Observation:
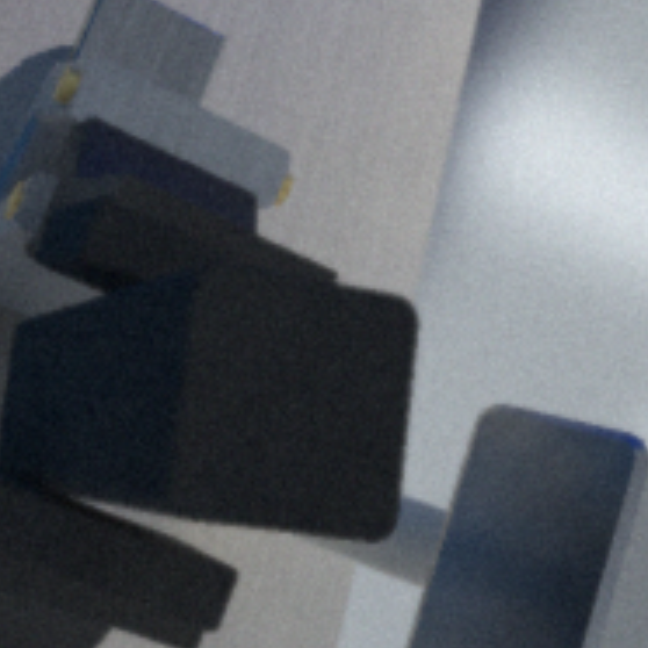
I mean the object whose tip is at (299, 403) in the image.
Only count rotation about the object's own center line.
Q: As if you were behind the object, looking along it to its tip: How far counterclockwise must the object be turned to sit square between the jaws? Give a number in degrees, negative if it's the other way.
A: 13
